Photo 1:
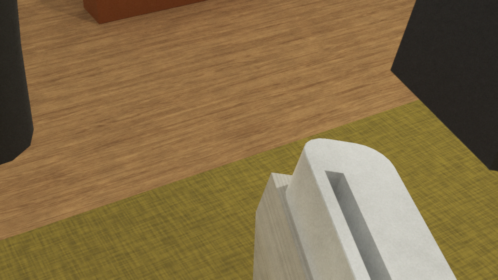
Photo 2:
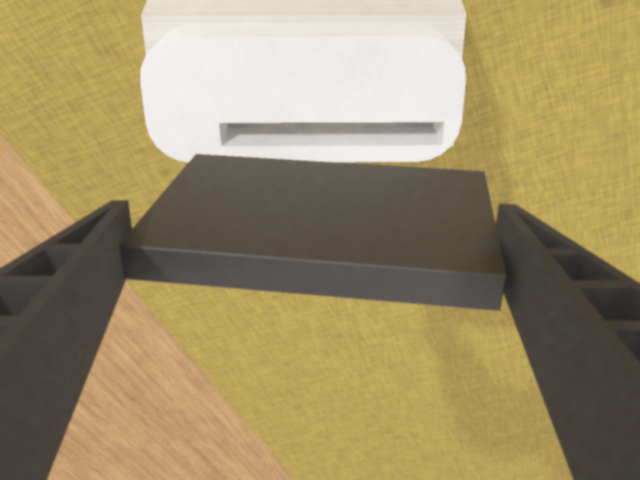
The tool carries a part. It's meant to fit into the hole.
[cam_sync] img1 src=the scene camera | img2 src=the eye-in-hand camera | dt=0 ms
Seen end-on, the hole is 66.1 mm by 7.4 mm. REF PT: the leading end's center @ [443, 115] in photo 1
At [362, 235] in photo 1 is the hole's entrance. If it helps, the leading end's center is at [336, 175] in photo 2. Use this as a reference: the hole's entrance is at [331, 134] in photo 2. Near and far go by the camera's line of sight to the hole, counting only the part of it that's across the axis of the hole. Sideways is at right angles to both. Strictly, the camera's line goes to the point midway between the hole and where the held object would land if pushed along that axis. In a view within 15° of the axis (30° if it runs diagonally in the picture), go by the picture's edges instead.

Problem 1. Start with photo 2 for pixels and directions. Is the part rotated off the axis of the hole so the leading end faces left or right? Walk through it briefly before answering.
Leading end at [336, 175]
30 mm back along its center line: [318, 236]
If it were straight, that would be at [340, 236]
The difference has a component of 22.4 px left
At about 5.28 px/mm, that's 22.4 / 5.28 = 4.2 mm
Its tail end leans asin(4.2 / 30) = 8° that way, so its leading end points right
Answer: Right
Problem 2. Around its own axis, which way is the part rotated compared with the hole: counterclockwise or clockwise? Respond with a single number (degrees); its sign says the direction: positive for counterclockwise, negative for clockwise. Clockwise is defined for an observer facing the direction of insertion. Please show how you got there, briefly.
Across its leading end, its midline runs from [197, 167] to [482, 185]
Matched to the hole, that would run from [197, 169] to [482, 183]
So it's rolled about 1° clockwise
Answer: -1
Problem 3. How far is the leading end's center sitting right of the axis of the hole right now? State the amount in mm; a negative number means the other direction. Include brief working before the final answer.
Leading end at [336, 175], hole at [331, 134]
Gap along the axis ≈ 47.4 mm
Pushed straight in, it lands at [332, 114]
Its miss has a component of 1.8 px right
Scale that way ≈ 3.41 px/mm
Offset = 1.8 / 3.41 = 0.5 mm
Answer: +0.5
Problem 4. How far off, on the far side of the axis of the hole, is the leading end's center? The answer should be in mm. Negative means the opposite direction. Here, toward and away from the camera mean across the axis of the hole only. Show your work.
Photo 2: leading end at [336, 175], hole at [331, 134]
Photo 1: leading end at [443, 115], hole at [362, 235]
Let g be the gap along the axis, d the offset away from photo 2's camera, and s the offset to the right in photo 2
s ≈ 0.5 mm
In photo 2 it looks 9.5 mm out along the axis: 0.32 g + 0.95 d = 9.5
In photo 1 it looks 41.0 mm out along the axis: 0.83 g - 0.35 d - 0.44 s = 41.0
Solving: g = 47.2 mm, d = -5.9 mm
Answer: -5.9
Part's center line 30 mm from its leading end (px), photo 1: [484, 15]
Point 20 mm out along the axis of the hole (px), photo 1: [386, 186]
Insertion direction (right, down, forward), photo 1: [-0.29, 0.81, 0.52]
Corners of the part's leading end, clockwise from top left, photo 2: [196, 153], [484, 170], [480, 199], [198, 180]
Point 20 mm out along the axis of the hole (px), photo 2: [333, 158]
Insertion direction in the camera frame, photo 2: [0.00, -0.46, 0.89]
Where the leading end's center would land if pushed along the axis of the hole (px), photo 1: [379, 237]
